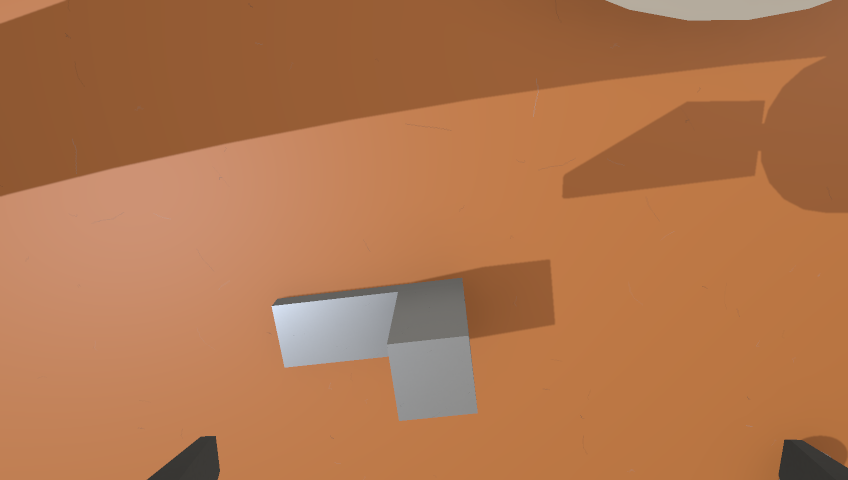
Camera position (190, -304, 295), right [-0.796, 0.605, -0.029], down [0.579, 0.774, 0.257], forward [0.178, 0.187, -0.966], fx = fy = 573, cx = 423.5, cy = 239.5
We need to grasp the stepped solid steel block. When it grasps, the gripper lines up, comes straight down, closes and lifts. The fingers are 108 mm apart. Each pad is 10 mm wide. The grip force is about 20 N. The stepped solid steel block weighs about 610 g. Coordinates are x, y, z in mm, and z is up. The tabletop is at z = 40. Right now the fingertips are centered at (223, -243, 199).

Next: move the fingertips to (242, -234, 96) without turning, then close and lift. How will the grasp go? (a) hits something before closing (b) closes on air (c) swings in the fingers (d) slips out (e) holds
e
